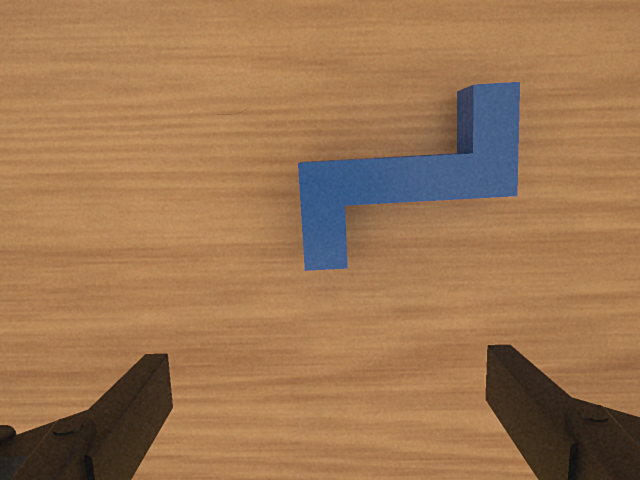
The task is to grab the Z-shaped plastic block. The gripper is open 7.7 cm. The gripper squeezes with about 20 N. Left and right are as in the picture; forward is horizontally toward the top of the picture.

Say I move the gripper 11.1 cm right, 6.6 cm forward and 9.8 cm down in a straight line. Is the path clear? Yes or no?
Yes
